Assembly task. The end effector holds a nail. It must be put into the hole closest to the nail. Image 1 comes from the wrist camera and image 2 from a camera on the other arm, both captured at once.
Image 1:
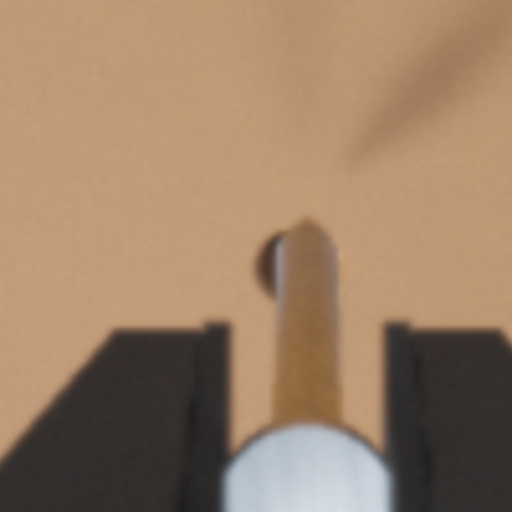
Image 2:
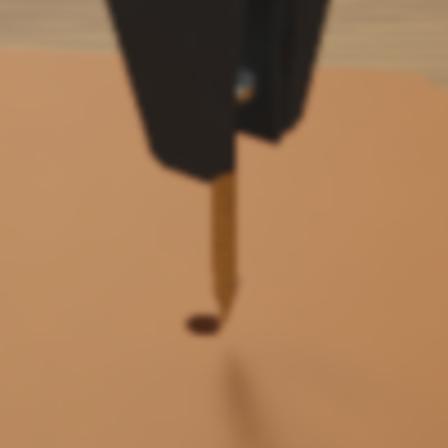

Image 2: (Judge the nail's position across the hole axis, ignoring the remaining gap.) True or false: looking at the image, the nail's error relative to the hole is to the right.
True
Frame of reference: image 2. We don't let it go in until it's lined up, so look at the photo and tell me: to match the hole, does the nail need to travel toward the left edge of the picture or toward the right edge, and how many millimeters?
Toward the left edge, 2.3 mm
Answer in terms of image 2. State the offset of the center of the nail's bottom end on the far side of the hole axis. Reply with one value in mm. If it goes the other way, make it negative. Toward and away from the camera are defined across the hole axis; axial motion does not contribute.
-2.5
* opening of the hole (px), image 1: [299, 266]
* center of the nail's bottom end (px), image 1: [307, 219]
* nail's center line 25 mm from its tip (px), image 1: [307, 456]
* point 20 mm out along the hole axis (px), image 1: [297, 451]
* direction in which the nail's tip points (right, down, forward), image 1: [0.00, -0.28, 0.96]
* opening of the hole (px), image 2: [204, 324]
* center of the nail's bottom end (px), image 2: [225, 321]
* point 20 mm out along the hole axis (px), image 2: [200, 166]
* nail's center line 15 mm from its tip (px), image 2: [224, 202]
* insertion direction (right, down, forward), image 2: [0.06, 0.80, 0.60]
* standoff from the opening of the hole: 2.1 mm
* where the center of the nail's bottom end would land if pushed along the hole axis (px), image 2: [225, 336]
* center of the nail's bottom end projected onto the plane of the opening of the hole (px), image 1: [307, 204]
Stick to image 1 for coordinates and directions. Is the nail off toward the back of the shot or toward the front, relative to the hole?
Toward the front
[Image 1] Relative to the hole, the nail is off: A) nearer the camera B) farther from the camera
A
